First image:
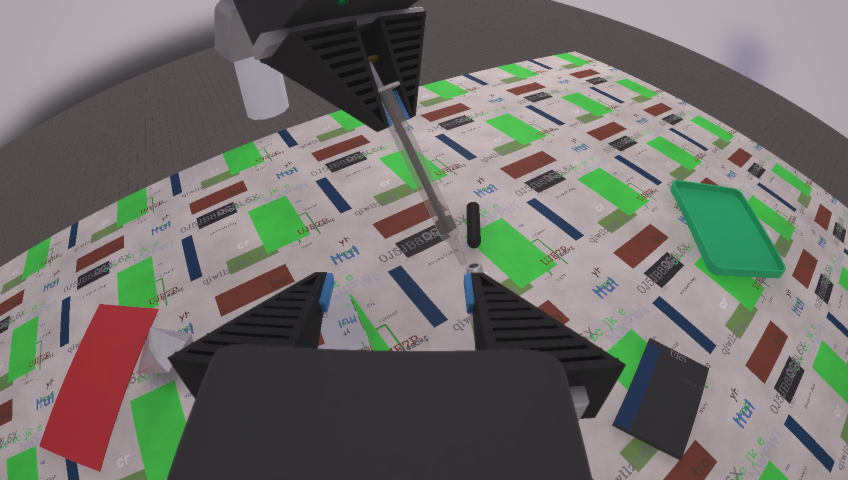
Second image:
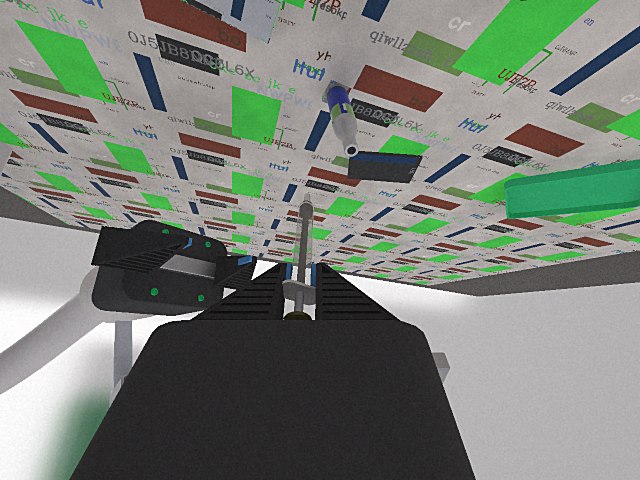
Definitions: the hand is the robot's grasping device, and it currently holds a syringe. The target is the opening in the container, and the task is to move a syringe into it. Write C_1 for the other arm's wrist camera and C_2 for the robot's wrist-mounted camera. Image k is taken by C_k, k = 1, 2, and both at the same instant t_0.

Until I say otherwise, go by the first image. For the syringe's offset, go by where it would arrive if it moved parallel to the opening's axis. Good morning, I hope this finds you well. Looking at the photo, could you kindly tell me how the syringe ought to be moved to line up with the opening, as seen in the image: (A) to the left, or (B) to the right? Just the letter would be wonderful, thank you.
B
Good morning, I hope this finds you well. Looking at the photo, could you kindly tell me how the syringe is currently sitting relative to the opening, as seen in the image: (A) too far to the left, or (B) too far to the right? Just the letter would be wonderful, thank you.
A
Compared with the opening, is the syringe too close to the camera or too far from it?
Too close
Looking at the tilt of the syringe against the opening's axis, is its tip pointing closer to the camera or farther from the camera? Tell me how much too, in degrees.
5° closer
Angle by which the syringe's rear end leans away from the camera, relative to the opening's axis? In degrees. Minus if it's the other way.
5
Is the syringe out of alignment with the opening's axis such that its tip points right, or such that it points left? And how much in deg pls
12° right
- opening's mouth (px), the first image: [473, 265]
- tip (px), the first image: [463, 263]
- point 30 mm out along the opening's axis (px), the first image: [462, 216]
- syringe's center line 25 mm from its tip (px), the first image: [441, 216]
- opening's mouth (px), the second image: [351, 150]
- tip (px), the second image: [307, 195]
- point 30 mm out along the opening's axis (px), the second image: [358, 178]
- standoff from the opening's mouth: 18.8 mm
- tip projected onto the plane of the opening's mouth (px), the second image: [306, 178]
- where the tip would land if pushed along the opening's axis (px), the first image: [471, 297]
